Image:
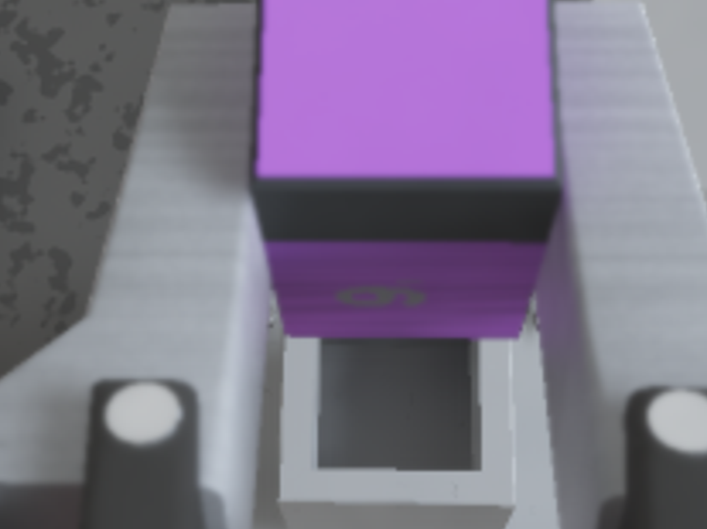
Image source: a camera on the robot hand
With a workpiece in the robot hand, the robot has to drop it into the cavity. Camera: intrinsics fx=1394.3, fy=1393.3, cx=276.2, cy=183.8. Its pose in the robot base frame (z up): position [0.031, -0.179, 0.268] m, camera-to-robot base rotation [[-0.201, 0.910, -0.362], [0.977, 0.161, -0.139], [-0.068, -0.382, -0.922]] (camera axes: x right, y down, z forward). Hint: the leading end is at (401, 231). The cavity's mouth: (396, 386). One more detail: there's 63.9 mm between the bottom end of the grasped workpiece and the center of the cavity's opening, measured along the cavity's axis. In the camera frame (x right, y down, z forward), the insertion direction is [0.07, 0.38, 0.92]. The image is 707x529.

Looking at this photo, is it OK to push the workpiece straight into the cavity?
Yes. It's lined up and straight, so slide it straight in.

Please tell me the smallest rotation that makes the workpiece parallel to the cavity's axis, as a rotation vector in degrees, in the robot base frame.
[0, 0, 0]

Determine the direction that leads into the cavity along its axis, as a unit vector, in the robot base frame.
[0.00, 0.00, -1.00]
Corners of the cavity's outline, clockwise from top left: (314, 305), (478, 307), (482, 471), (310, 468)
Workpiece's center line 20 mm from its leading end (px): (402, 154)
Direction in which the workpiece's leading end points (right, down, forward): [0.08, 0.38, 0.92]
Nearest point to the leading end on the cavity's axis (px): (402, 233)
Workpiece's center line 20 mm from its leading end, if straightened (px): (404, 154)
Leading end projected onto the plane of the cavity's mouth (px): (395, 385)
